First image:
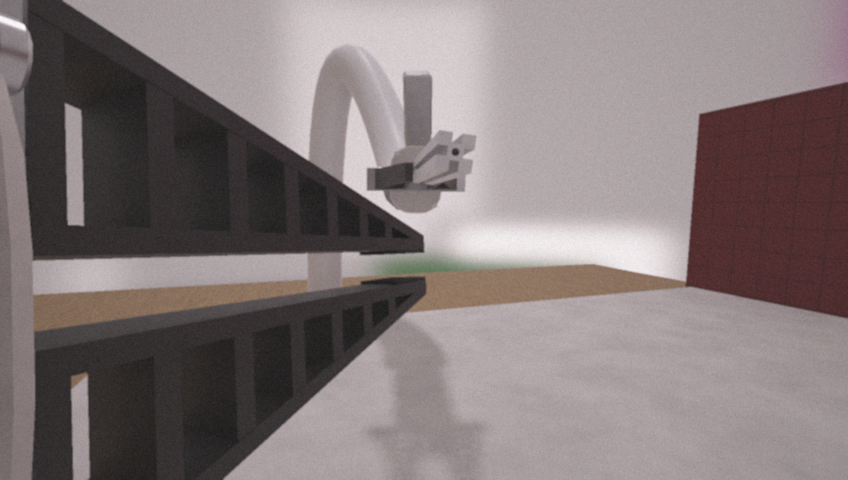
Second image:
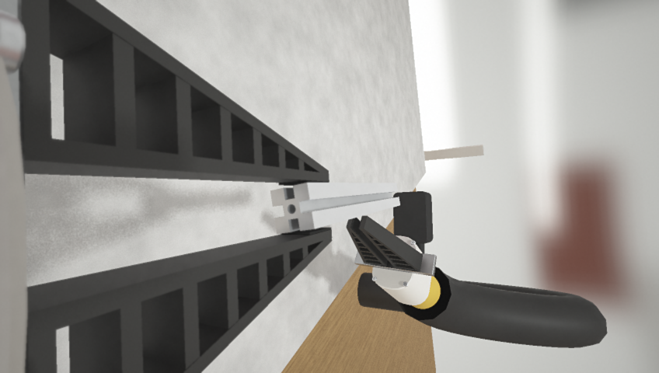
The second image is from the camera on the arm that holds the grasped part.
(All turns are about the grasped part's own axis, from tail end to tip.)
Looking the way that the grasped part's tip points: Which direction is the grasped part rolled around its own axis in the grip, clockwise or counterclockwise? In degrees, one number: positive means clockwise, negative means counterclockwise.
-7
